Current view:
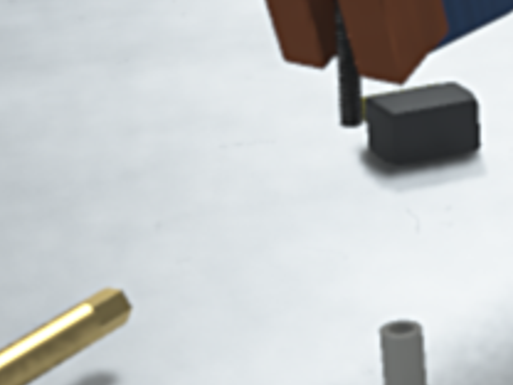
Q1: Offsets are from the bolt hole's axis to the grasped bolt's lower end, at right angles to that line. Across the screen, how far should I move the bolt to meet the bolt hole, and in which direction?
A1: 5.3 mm to the right
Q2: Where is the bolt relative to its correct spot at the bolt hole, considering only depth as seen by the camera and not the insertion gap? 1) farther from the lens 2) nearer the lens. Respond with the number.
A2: 2
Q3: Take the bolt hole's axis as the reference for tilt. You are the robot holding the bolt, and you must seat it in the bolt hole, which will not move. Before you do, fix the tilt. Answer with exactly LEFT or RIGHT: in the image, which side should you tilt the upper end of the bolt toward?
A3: LEFT
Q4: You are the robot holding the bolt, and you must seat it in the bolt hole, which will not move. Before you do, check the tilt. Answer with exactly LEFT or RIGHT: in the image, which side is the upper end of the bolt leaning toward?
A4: RIGHT
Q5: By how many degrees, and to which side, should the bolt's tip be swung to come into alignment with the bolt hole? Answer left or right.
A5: 3 degrees, right
